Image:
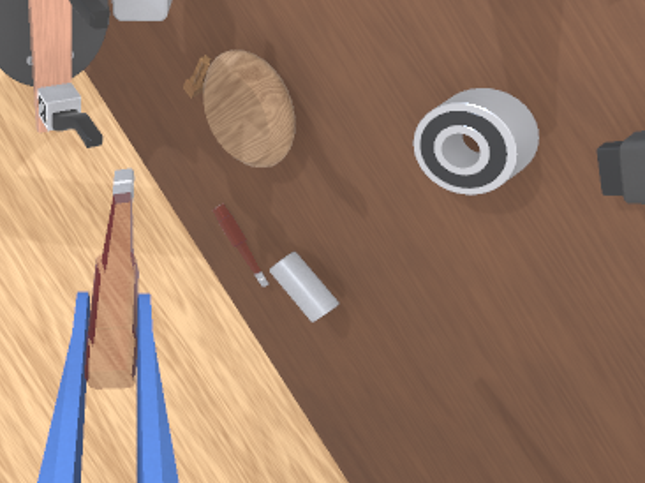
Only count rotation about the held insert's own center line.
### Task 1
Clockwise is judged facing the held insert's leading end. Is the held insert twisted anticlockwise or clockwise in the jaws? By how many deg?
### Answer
clockwise, 12°
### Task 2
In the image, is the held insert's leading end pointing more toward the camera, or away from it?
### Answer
away
